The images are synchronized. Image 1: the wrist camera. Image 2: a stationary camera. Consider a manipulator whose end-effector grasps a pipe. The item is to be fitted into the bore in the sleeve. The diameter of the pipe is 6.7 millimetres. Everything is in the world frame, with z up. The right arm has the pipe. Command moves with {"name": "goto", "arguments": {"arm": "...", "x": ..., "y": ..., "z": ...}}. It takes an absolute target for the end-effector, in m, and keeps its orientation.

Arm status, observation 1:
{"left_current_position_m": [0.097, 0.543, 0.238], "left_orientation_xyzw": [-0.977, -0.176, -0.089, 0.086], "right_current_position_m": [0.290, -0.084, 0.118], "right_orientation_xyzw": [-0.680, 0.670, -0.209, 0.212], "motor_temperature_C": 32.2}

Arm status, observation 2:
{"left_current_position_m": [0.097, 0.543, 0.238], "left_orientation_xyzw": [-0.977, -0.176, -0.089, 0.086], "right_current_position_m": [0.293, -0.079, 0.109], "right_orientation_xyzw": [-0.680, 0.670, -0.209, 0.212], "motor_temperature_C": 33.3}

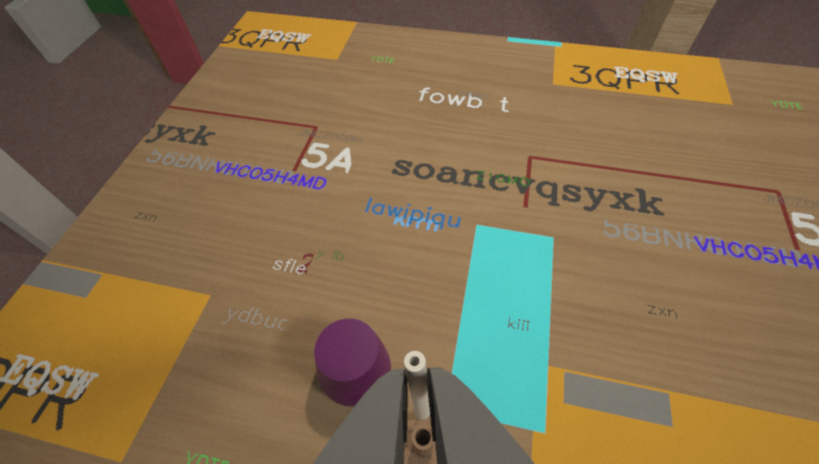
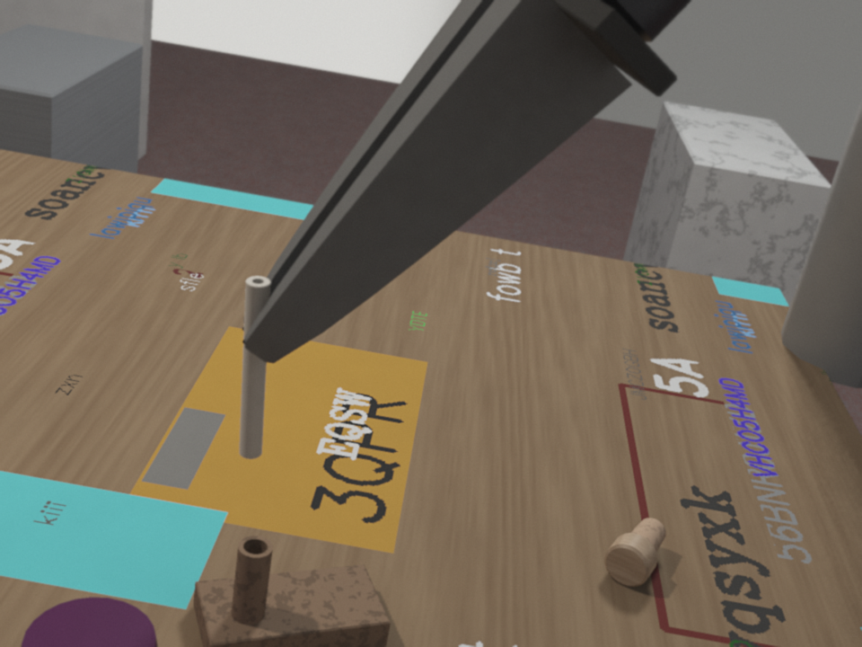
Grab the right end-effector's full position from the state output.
[0.293, -0.079, 0.109]

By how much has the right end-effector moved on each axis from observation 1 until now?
[0.003, 0.005, -0.009]

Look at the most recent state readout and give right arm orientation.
[-0.680, 0.670, -0.209, 0.212]
